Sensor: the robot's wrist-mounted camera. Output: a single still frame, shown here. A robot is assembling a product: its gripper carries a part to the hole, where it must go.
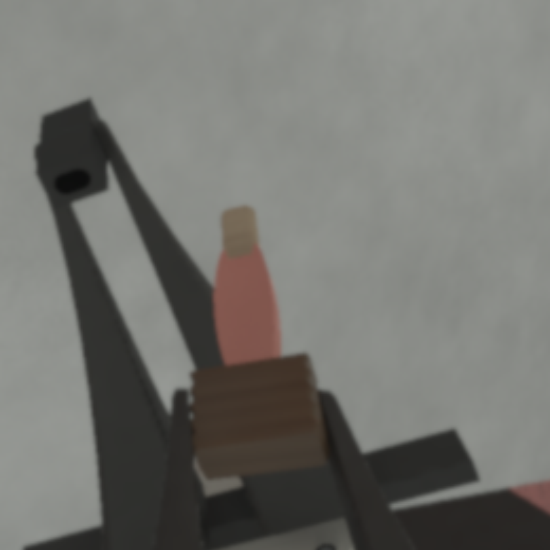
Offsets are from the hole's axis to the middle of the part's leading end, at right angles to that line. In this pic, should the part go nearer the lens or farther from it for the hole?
Nearer
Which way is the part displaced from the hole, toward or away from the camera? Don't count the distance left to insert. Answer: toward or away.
away
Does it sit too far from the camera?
Yes.
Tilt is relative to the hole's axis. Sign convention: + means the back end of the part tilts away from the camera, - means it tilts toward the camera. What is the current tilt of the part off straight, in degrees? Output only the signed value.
+2
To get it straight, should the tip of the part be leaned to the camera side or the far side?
Lean it 2° to the far side.
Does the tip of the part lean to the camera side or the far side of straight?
It leans to the camera side, by 2°.
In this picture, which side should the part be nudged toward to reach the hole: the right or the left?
It should be nudged toward the left.
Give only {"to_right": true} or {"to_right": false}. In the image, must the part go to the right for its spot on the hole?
{"to_right": false}
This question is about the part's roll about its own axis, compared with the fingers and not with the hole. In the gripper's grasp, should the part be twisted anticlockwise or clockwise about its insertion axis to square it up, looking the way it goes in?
Clockwise
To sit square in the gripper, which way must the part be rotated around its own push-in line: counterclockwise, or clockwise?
It must be rotated clockwise, by 17 degrees.
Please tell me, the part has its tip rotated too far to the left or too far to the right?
Too far to the right.
